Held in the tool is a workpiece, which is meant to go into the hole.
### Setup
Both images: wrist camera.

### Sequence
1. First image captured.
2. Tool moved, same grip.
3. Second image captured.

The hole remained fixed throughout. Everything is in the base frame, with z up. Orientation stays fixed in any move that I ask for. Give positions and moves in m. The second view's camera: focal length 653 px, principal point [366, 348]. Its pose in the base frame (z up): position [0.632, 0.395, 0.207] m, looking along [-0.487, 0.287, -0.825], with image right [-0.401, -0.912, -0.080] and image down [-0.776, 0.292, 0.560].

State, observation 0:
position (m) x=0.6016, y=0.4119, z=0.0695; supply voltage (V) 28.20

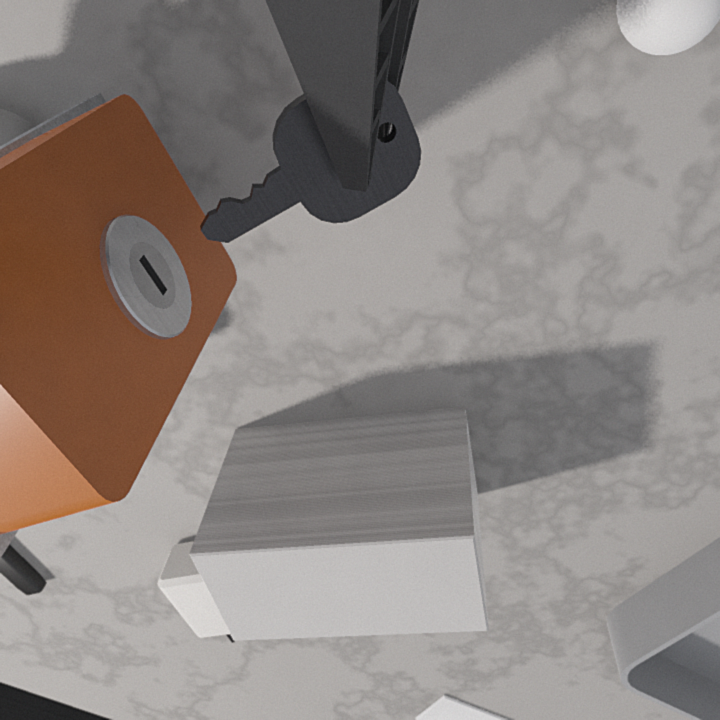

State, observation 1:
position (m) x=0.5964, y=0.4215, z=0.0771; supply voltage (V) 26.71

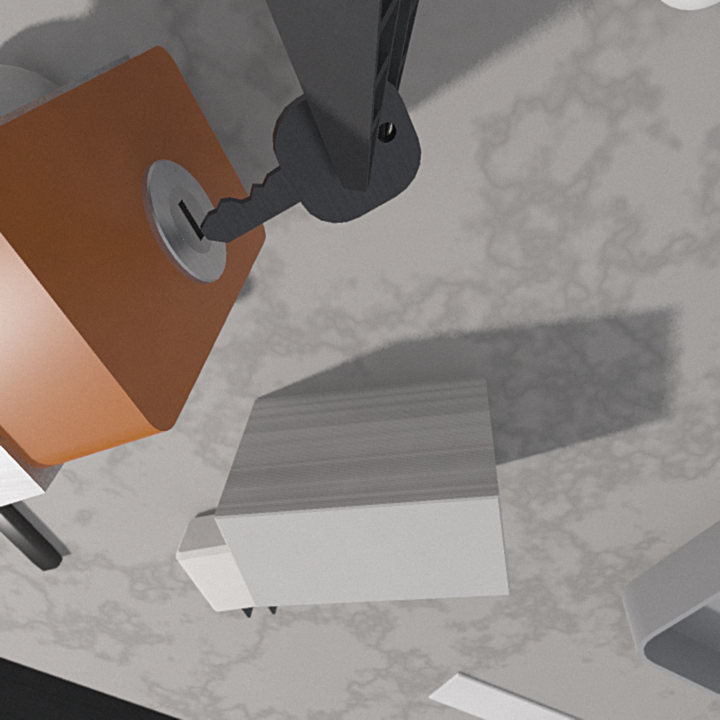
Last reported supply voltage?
26.71 V

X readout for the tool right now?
0.5964

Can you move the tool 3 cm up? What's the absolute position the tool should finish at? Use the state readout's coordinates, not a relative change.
x=0.5964, y=0.4215, z=0.1071

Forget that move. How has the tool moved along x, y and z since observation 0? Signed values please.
x=-0.0052, y=0.0096, z=0.0076
